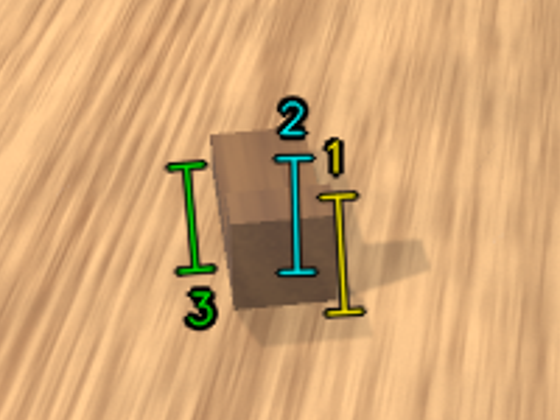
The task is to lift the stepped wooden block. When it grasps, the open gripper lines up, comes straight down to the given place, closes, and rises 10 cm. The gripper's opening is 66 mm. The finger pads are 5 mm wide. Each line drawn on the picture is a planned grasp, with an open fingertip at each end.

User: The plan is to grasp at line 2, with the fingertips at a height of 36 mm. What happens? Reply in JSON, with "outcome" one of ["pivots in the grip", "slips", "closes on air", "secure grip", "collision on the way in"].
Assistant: {"outcome": "secure grip"}
